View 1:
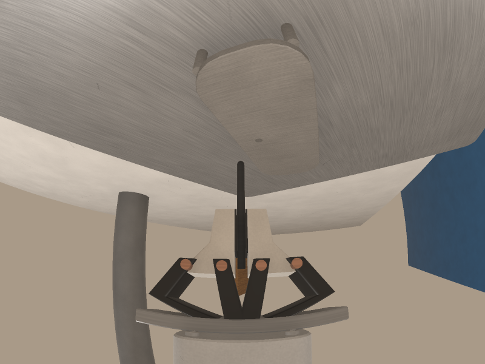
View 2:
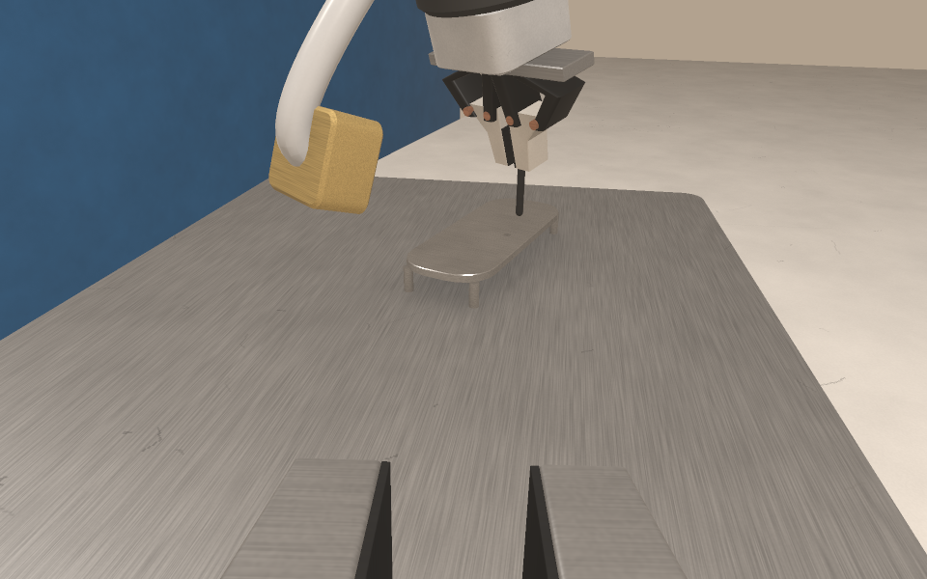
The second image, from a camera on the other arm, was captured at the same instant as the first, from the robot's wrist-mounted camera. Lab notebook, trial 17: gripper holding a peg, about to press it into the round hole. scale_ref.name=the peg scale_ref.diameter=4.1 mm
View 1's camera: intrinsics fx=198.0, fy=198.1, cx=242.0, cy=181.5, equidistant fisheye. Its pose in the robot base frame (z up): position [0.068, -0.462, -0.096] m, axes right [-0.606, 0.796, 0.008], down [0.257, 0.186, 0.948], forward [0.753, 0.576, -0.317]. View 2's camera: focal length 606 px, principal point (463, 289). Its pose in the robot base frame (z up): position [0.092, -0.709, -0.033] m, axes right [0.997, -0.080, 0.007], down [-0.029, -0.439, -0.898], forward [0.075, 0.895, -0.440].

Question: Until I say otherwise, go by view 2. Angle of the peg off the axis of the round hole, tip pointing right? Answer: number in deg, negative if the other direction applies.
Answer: 0.0
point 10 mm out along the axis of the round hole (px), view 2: (507, 217)
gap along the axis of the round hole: 14.5 mm
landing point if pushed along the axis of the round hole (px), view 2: (517, 241)
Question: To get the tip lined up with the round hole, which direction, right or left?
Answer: left
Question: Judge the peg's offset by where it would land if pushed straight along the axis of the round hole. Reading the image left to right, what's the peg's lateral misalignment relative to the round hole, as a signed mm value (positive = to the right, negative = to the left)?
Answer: +6.4 mm
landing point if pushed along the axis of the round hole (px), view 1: (240, 138)
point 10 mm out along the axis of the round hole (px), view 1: (259, 155)
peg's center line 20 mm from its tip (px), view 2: (520, 179)
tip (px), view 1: (240, 161)
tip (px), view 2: (519, 215)
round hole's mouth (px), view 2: (506, 234)
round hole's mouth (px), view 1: (258, 140)
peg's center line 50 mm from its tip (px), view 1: (241, 255)
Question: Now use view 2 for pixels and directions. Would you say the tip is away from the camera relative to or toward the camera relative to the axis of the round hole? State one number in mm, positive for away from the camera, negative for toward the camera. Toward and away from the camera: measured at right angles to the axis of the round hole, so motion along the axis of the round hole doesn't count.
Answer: -8.9
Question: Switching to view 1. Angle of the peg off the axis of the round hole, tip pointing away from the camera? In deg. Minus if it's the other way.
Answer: 0.0
